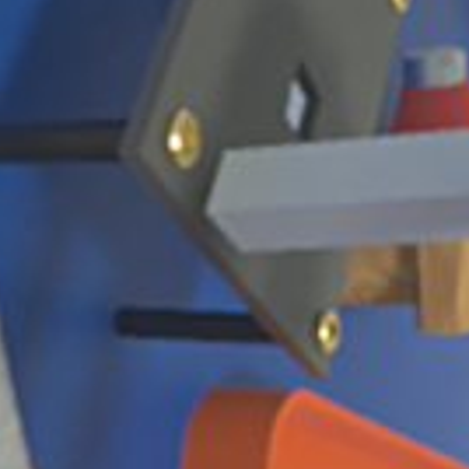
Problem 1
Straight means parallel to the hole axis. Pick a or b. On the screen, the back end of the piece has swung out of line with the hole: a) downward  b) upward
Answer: b

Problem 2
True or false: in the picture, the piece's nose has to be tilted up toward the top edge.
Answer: True

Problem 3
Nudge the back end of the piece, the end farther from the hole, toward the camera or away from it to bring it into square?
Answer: Away from it

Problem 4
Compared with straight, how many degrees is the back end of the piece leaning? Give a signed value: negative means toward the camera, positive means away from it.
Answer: -4.8°

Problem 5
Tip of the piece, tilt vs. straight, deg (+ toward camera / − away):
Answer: -4.8°

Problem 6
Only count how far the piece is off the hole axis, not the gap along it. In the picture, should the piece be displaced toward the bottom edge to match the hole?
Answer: No

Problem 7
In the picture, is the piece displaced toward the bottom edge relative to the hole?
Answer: Yes

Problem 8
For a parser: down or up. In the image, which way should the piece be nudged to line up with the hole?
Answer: up

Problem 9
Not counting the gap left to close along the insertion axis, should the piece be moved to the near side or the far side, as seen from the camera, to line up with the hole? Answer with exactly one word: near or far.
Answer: far

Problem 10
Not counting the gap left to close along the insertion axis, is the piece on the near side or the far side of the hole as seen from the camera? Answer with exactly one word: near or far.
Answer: near

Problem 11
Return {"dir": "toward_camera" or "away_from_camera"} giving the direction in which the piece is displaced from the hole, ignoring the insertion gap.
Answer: {"dir": "toward_camera"}
